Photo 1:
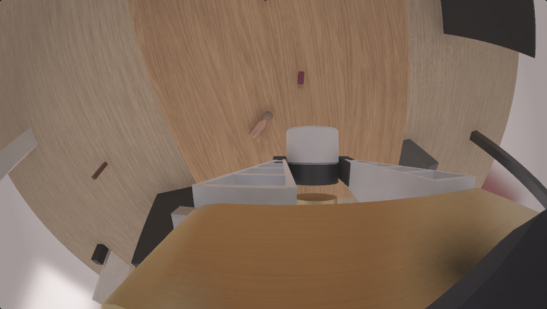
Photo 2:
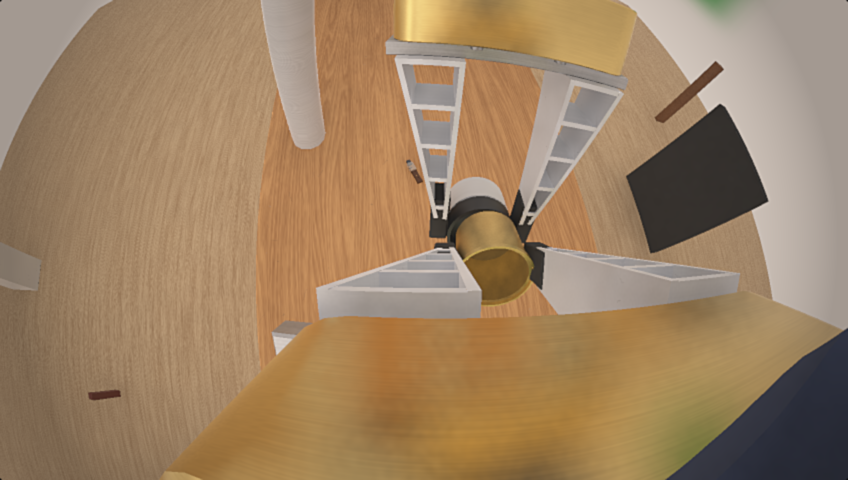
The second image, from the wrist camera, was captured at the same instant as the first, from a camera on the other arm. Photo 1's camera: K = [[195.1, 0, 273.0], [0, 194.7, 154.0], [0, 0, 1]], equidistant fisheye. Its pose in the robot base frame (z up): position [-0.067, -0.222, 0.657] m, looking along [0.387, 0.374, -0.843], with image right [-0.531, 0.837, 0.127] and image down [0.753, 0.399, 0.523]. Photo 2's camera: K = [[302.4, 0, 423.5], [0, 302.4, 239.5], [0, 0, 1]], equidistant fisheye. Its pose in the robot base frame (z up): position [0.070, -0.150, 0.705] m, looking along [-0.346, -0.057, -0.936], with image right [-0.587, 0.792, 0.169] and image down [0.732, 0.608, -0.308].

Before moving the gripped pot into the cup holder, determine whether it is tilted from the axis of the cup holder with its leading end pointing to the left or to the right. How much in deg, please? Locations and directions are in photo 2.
0°

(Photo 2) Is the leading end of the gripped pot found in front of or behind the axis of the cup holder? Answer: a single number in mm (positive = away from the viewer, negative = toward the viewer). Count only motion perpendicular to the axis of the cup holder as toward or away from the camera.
-7.5

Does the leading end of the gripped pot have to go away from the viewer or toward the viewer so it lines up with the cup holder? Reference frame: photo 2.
away

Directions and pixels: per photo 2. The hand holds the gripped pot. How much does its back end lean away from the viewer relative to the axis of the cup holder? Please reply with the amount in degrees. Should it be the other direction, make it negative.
-1

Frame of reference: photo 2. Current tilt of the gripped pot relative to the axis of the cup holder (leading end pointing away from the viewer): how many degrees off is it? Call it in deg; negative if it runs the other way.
+1
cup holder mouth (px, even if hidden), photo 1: [312, 181]
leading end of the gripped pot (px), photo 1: [314, 196]
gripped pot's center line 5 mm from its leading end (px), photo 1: [314, 203]
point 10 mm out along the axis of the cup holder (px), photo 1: [312, 194]
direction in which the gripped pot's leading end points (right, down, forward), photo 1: [0.00, -1.00, 0.04]
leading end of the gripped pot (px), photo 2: [486, 237]
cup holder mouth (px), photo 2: [480, 237]
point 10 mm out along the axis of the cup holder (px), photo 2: [482, 248]
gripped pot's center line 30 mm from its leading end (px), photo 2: [494, 276]
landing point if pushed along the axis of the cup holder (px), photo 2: [484, 226]
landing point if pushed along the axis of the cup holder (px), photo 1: [314, 183]
